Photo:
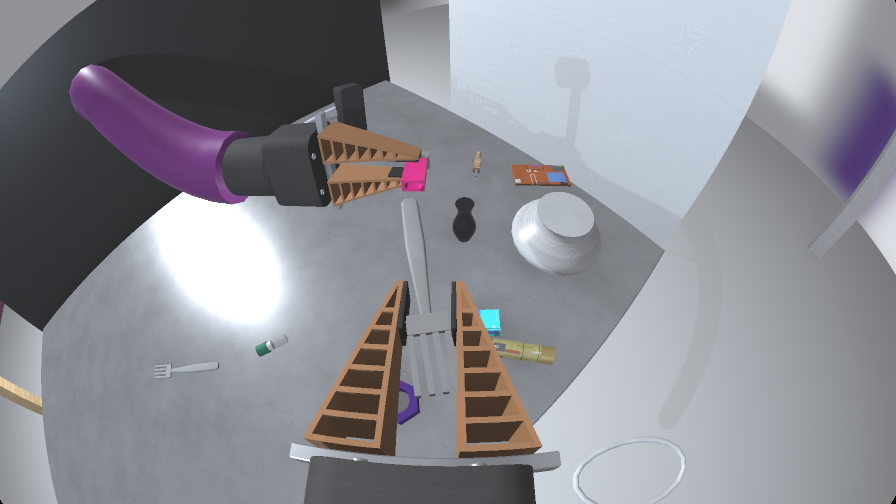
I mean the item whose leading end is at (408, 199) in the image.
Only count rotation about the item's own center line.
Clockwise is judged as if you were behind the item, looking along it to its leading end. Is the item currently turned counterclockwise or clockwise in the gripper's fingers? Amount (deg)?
0°
